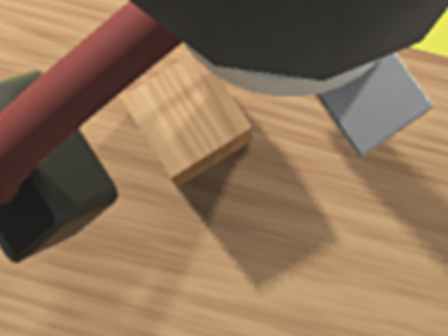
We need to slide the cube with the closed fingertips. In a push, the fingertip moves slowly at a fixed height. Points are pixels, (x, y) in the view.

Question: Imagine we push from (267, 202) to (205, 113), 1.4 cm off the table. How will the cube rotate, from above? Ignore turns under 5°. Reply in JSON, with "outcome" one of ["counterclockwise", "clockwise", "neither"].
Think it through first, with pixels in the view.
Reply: In the view, it goes mostly up.
The center of mass is at (188, 119).
The push's line passes right of the center of mass.
Pushing up, right of the center of mass, turns it counterclockwise.
Answer: {"outcome": "counterclockwise"}
